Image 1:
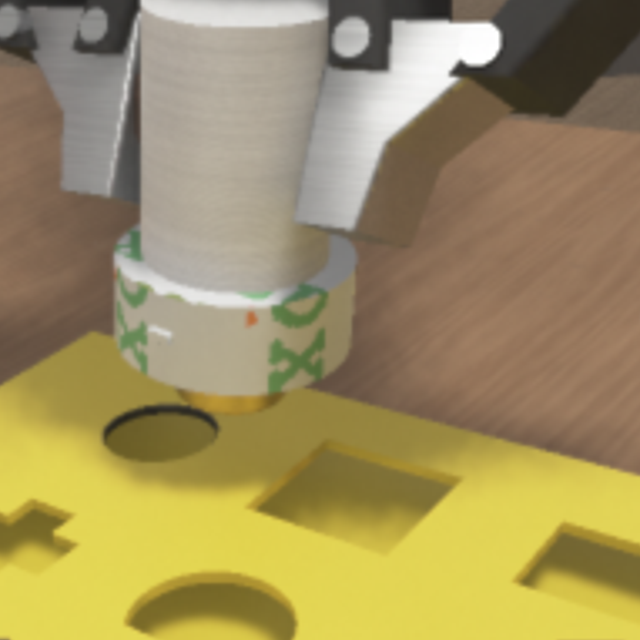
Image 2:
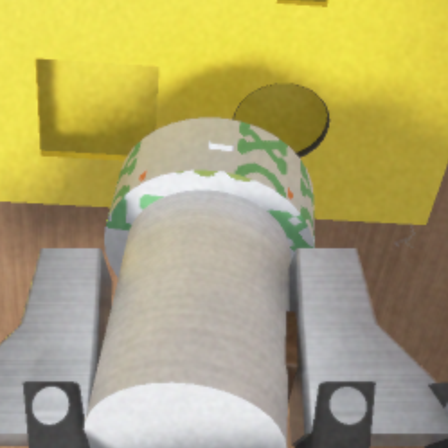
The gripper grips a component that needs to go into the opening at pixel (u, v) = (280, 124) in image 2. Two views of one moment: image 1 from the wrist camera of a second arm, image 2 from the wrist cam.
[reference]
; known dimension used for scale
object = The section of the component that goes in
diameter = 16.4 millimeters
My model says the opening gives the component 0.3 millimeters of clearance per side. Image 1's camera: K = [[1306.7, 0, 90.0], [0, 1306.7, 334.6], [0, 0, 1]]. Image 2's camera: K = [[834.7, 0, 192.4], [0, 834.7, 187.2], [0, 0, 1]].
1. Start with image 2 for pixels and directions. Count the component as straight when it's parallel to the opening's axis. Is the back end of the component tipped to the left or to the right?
left
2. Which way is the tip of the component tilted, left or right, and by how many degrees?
Right, 6 degrees
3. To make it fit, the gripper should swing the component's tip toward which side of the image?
Left
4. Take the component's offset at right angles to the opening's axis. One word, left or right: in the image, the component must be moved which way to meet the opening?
right
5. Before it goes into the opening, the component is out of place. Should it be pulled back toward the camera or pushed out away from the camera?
Pulled back
